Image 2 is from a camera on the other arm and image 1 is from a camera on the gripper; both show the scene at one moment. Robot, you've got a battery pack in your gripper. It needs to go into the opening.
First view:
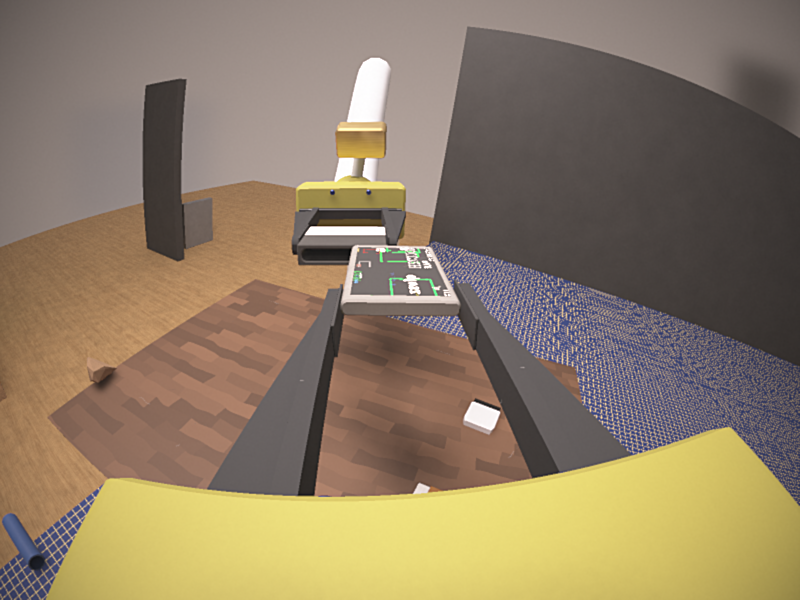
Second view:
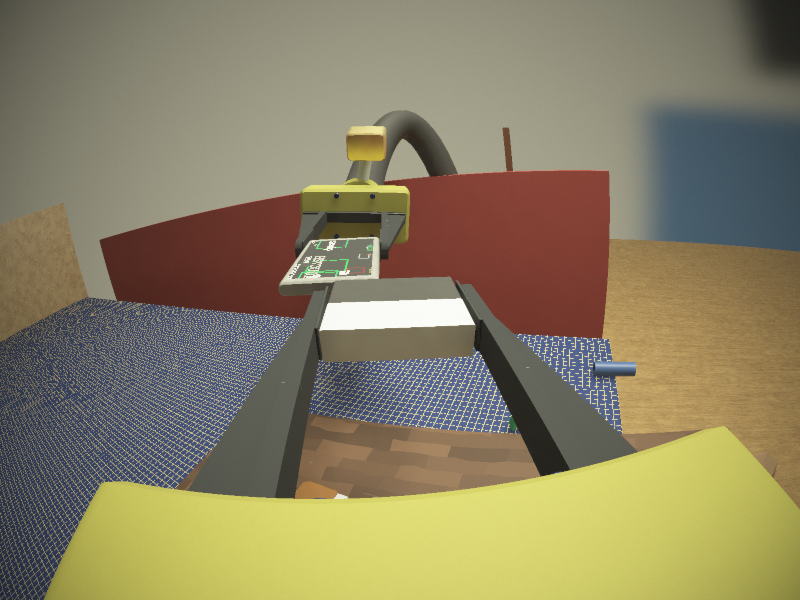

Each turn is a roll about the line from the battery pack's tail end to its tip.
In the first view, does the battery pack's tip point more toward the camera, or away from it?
away

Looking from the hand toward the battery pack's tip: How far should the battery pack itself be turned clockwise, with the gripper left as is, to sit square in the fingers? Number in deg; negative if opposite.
-4

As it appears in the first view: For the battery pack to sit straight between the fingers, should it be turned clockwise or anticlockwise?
anticlockwise

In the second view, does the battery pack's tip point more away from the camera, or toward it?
toward

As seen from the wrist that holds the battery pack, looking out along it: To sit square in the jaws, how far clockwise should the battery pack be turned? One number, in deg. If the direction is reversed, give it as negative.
-4
